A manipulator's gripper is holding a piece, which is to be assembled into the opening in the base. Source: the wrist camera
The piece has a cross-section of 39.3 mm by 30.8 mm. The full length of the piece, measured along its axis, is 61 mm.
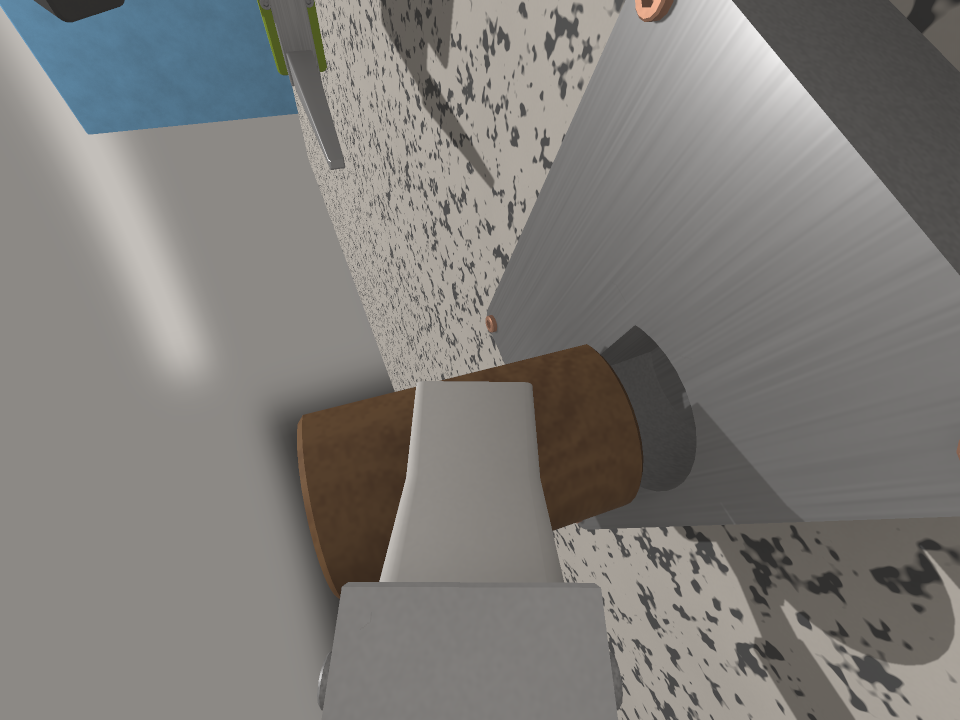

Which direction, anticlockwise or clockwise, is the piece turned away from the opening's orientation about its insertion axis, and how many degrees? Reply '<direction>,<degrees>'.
anticlockwise,13
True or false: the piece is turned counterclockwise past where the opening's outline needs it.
True
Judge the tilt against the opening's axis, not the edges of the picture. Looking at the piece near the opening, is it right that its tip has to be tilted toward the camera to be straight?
No
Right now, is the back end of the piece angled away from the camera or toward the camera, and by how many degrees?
Away from the camera, 4 degrees
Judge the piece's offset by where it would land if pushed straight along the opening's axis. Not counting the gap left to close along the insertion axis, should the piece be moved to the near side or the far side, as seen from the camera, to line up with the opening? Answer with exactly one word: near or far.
near
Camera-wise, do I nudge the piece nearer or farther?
nearer
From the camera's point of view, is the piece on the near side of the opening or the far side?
The far side.
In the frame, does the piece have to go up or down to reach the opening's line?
It has to go up in the frame.
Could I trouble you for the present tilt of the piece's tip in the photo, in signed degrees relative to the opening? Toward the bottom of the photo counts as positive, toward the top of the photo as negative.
+5°
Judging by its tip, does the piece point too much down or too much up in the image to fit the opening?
down
